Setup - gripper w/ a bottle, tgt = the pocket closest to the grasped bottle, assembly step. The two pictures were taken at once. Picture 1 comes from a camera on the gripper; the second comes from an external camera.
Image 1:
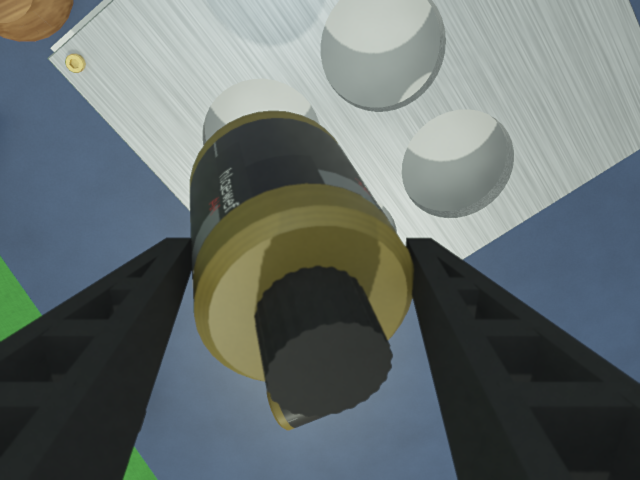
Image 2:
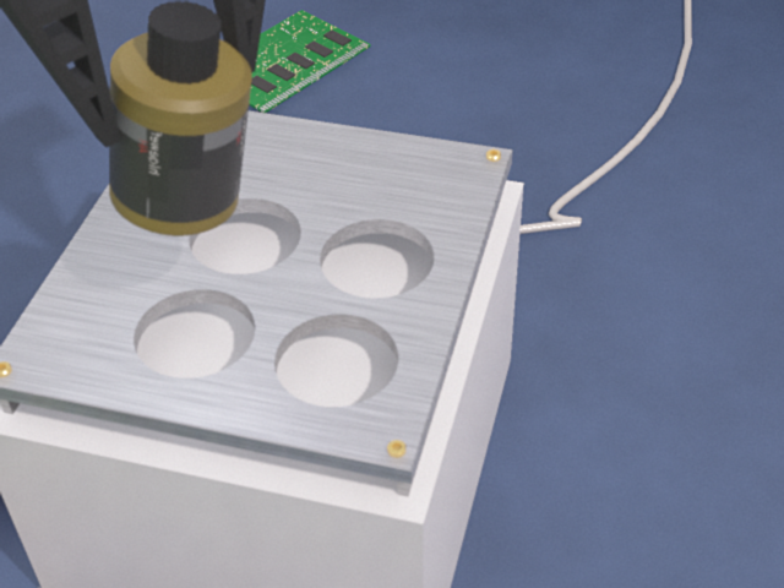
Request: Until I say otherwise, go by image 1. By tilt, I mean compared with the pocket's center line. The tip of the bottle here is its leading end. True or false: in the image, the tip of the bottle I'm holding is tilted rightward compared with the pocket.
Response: False
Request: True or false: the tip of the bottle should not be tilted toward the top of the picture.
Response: True
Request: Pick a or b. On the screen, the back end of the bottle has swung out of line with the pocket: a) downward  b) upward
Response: a
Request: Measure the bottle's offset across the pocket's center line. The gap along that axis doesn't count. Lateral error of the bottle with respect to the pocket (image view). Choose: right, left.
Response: Right
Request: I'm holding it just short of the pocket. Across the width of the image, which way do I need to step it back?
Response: To the left.
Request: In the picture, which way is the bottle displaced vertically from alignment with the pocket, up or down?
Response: Up
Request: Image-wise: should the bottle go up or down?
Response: Down
